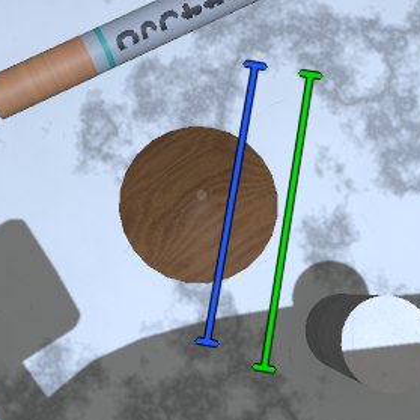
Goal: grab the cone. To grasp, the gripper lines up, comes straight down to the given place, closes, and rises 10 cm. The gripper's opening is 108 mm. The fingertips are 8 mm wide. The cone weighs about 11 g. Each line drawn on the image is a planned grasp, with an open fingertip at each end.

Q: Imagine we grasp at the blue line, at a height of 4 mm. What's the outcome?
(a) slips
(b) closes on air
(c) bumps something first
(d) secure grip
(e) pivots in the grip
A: a
